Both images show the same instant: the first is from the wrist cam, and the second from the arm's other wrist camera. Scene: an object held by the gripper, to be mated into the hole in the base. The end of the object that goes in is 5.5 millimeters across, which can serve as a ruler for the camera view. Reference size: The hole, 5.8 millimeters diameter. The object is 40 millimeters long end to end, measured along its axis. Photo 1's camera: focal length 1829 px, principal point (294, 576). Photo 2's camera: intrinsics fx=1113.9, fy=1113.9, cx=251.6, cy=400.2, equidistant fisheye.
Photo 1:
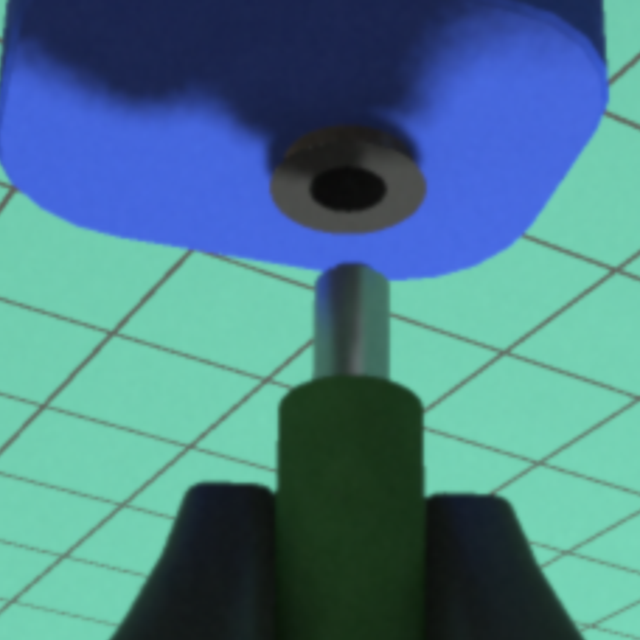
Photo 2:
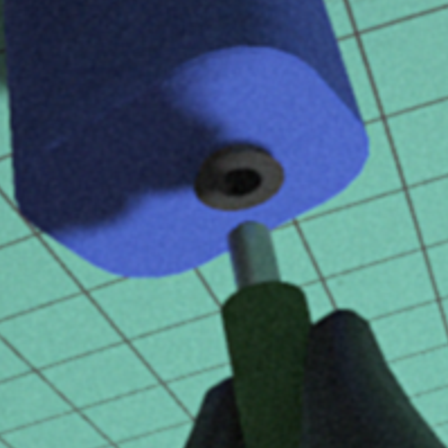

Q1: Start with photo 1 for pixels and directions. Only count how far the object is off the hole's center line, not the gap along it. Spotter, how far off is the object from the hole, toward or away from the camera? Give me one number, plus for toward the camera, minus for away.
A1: +1 mm

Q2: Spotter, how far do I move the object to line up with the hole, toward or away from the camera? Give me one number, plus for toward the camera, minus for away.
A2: -1 mm
